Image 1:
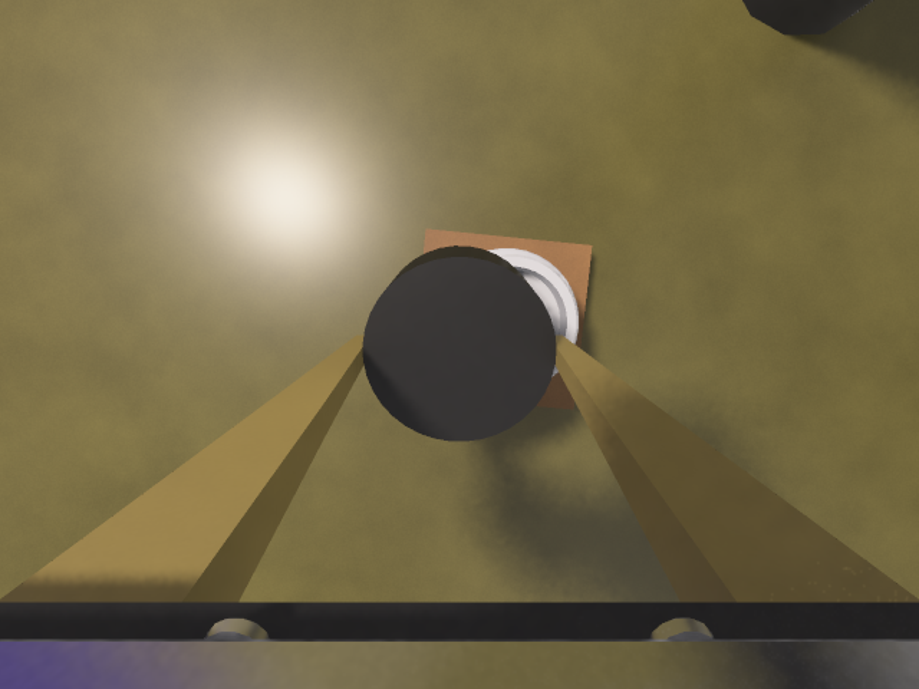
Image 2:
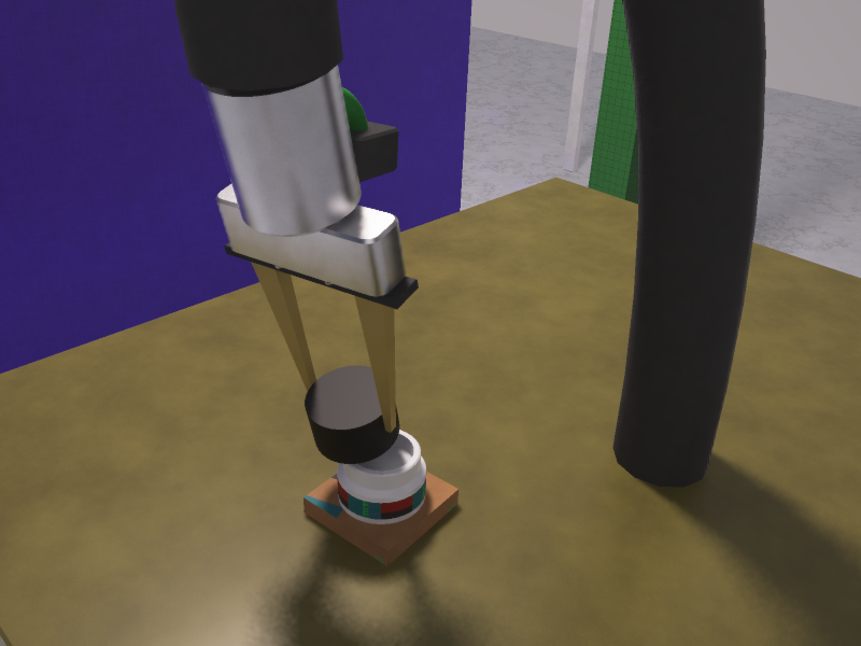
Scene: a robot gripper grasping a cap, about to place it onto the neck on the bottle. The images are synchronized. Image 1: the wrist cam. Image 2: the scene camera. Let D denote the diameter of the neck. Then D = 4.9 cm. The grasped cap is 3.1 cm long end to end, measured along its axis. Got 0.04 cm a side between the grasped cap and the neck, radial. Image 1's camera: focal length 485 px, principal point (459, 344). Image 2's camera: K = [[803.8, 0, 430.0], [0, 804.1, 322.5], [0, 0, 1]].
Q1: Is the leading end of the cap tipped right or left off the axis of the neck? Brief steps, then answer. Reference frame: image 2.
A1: Leading end at (357, 431)
30 mm back along its center line: (349, 397)
If it were straight, that would be at (356, 392)
The difference has a component of 7.3 px left
At about 1.64 px/mm, that's 7.3 / 1.64 = 4.5 mm
Its rear end leans asin(4.5 / 30) = 9° that way, so its leading end points right
So: right
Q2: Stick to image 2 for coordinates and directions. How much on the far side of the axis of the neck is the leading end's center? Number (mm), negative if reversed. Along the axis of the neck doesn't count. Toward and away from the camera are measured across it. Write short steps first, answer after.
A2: Leading end at (357, 431), neck at (382, 449)
Gap along the axis ≈ 7.1 mm
Pushed straight on, it lands at (357, 439)
Its miss has a component of 10.4 px away from the camera
Scale that way ≈ 0.99 px/mm
Offset = 10.4 / 0.99 = 10.5 mm
So: 10.5
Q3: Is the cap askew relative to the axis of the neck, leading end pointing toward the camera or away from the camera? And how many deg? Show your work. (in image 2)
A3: Leading end at (357, 431)
30 mm back along its center line: (349, 397)
If it were straight, that would be at (356, 392)
The difference has a component of 4.7 px toward the camera
At about 0.94 px/mm, that's 4.7 / 0.94 = 5.0 mm
Its rear end leans asin(5.0 / 30) = 10° that way, so its leading end points away from the camera
So: 10° away
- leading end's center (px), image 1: (459, 326)
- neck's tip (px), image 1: (511, 322)
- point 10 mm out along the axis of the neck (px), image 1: (515, 323)
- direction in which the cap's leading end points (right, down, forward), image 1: [0.00, -0.29, 0.96]
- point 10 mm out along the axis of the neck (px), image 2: (382, 437)
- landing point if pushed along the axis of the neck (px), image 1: (459, 325)
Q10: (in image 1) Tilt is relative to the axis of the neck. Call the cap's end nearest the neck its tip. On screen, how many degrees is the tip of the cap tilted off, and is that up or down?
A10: 13°, up
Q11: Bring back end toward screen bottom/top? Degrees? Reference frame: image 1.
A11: Toward screen top, 13°
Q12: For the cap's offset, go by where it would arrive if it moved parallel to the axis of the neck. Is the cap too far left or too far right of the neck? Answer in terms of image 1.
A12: left
